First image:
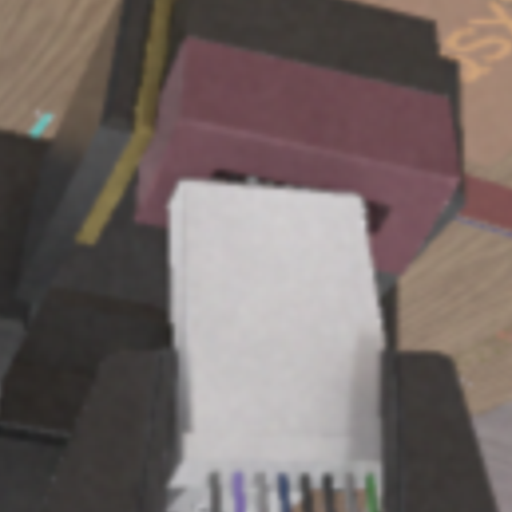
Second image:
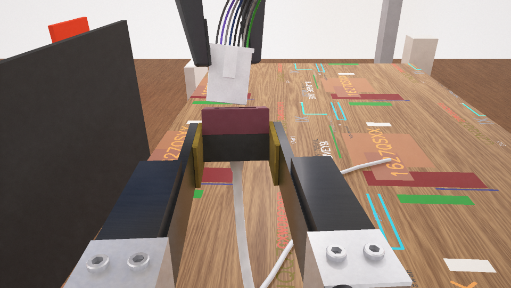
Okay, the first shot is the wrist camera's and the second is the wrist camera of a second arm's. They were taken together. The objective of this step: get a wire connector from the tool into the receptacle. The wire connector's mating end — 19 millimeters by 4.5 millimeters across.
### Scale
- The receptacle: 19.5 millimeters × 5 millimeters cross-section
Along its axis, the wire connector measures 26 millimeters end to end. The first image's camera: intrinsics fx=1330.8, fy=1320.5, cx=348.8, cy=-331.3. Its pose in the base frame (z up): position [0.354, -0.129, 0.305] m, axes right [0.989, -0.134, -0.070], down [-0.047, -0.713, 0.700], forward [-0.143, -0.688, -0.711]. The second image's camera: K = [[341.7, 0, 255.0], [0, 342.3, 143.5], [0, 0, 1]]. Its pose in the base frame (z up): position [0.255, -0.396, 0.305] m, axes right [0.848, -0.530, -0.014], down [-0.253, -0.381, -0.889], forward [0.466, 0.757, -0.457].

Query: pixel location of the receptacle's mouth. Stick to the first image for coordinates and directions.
(297, 202)

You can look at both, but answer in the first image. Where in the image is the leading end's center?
(266, 199)

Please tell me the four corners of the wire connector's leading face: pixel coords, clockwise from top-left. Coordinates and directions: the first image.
(181, 178), (361, 193), (346, 218), (168, 204)

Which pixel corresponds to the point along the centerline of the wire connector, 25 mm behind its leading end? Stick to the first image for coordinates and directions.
(292, 461)

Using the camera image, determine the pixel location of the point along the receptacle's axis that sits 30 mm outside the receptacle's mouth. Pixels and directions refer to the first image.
(305, 498)

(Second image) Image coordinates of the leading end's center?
(226, 102)

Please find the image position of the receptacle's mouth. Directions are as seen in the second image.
(235, 107)

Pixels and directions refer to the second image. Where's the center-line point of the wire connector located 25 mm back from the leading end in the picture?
(231, 48)

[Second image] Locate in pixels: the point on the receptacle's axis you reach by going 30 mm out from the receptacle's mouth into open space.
(233, 41)

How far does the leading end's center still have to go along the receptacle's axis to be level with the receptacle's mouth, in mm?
2.3 mm

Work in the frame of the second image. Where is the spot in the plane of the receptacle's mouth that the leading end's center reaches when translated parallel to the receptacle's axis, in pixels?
(226, 107)

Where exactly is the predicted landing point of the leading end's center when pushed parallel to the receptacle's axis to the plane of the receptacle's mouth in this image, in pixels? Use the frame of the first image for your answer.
(266, 180)

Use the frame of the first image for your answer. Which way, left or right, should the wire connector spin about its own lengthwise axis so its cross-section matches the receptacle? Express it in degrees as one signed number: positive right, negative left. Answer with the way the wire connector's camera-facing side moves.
1

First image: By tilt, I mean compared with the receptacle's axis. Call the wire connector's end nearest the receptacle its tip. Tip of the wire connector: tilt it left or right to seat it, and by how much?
Right by 5°

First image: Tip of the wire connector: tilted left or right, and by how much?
Left by 5°

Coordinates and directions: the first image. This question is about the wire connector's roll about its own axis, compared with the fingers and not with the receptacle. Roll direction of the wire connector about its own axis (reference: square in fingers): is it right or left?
right

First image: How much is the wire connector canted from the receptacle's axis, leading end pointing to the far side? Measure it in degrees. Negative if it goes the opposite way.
-7

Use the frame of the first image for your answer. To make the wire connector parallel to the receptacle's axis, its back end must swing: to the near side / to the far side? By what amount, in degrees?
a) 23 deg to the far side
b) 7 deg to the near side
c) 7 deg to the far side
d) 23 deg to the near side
b

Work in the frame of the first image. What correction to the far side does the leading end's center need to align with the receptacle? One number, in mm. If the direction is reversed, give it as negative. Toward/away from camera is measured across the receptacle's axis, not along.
3.5

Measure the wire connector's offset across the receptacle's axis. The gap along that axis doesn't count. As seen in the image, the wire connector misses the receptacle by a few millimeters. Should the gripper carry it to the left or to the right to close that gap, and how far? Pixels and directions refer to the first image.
To the right, 3.2 mm

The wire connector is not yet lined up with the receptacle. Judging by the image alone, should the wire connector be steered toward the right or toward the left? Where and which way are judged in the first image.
Toward the right
